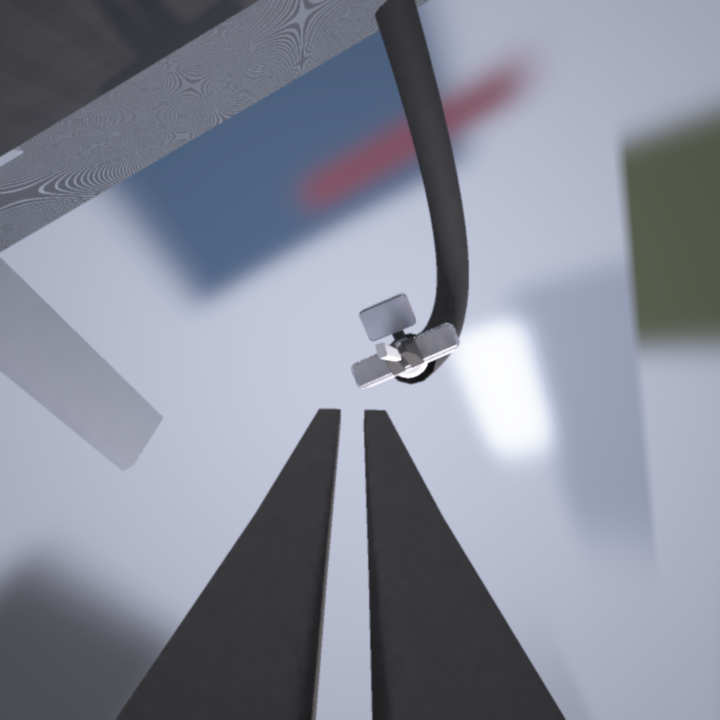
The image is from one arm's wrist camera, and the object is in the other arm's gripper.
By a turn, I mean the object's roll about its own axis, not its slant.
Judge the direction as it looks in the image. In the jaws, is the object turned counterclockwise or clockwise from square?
Clockwise

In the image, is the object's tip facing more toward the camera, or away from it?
Toward

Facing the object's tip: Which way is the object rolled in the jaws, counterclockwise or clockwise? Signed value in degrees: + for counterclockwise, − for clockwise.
-8
